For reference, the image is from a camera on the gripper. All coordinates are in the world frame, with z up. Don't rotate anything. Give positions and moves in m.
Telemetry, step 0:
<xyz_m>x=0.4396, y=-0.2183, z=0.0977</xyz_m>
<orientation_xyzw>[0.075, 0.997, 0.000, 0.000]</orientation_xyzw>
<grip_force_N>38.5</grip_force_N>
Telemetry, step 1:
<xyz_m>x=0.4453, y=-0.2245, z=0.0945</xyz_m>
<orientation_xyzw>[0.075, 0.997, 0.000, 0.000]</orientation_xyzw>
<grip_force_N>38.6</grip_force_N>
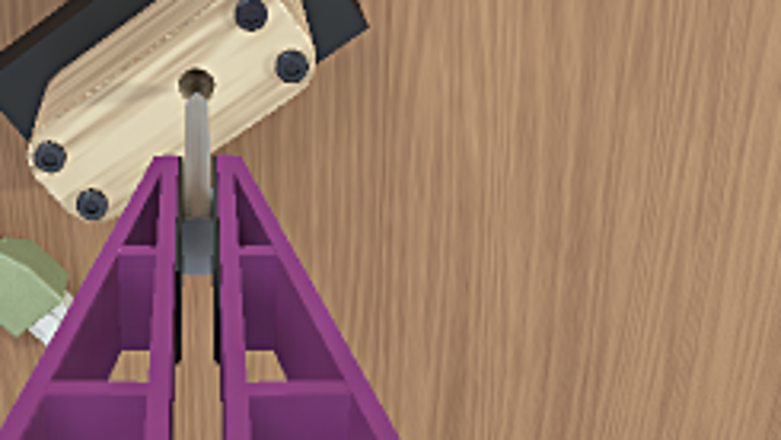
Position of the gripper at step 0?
x=0.4396, y=-0.2183, z=0.0977

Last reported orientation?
[0.075, 0.997, 0.000, 0.000]

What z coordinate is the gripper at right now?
0.0945 m
